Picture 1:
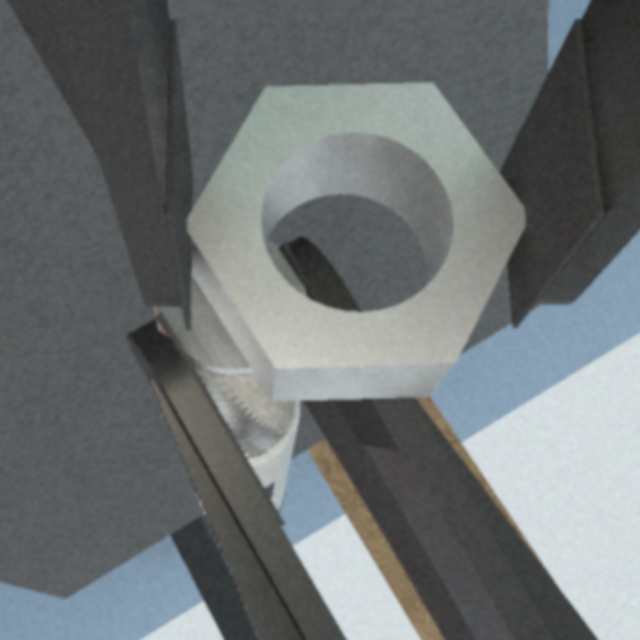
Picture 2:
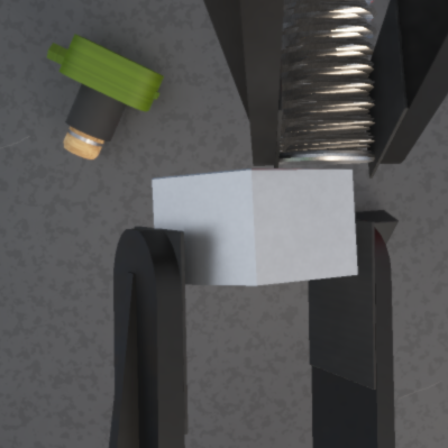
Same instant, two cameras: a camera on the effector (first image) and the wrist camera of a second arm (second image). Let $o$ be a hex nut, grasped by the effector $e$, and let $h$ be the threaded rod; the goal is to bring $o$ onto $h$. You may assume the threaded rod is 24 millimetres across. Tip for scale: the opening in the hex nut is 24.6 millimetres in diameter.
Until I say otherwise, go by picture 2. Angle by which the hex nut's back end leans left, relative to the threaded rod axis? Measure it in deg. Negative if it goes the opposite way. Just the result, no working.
-2
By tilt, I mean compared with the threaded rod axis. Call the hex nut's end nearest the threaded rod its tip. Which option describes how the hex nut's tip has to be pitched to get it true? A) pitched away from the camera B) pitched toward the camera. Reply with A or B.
B
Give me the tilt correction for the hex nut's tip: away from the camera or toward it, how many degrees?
Toward the camera, 3°
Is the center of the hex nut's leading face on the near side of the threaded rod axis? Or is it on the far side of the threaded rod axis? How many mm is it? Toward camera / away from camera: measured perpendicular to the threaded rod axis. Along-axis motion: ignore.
Near side, 6 mm
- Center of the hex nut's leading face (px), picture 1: (343, 271)
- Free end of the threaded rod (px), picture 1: (233, 299)
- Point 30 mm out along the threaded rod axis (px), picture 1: (230, 212)
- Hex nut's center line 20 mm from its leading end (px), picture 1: (356, 221)
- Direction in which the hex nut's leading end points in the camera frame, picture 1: [0.00, 0.25, 0.97]
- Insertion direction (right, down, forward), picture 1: [-0.01, 0.30, 0.95]
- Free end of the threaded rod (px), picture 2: (323, 162)
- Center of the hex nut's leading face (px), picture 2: (252, 177)
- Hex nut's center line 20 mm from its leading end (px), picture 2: (257, 272)
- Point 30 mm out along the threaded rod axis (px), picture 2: (325, 299)
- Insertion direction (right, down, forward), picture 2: [-0.02, -1.00, -0.02]
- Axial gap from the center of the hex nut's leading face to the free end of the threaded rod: 3 mm
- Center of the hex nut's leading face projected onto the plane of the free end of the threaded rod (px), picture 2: (252, 162)
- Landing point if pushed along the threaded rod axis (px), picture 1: (341, 279)
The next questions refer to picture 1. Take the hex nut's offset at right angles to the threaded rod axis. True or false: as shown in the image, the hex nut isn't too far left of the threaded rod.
True
